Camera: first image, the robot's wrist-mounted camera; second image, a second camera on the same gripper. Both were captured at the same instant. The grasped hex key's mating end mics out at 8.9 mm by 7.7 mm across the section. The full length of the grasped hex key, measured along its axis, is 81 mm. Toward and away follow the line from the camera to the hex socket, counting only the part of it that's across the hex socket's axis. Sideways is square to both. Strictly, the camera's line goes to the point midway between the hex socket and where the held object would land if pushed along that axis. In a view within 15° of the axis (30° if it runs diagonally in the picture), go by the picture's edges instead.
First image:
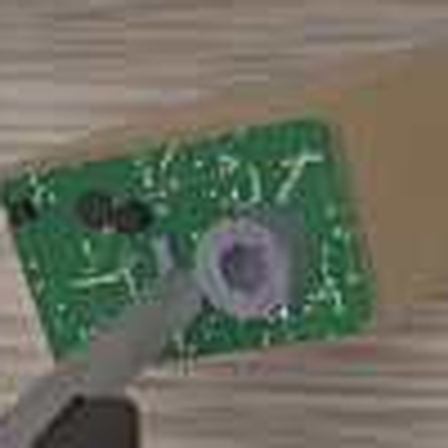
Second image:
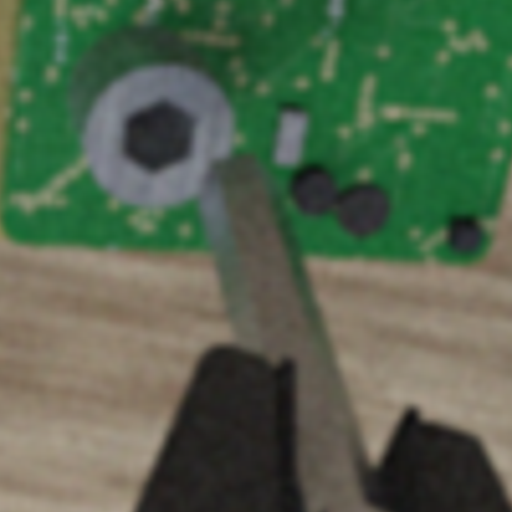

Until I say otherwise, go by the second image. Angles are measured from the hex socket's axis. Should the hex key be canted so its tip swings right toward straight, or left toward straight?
Left
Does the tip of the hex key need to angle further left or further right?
Further left
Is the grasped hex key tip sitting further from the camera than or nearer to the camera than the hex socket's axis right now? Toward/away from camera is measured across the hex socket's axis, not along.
further
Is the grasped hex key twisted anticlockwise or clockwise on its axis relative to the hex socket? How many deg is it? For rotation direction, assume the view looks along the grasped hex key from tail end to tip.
clockwise, 13°
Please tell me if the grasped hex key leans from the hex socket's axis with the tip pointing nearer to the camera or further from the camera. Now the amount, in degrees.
further, 6°
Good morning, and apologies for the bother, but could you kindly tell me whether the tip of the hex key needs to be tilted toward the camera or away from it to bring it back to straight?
Toward
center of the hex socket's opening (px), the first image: (241, 269)
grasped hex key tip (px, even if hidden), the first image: (178, 291)
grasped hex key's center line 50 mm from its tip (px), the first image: (56, 411)
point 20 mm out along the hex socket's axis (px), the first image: (189, 303)
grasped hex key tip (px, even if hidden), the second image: (237, 186)
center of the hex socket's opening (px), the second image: (160, 138)
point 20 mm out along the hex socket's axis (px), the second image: (199, 222)
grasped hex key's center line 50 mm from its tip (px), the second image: (303, 414)
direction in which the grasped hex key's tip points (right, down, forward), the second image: [-0.14, -0.56, 0.82]
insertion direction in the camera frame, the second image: [-0.25, -0.60, 0.76]
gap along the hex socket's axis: 0.0108 m
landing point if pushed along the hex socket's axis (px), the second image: (214, 143)
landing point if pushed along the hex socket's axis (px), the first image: (207, 273)
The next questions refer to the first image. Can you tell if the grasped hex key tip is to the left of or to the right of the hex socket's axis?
left
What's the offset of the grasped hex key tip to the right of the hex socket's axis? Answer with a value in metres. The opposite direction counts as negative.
-0.0062
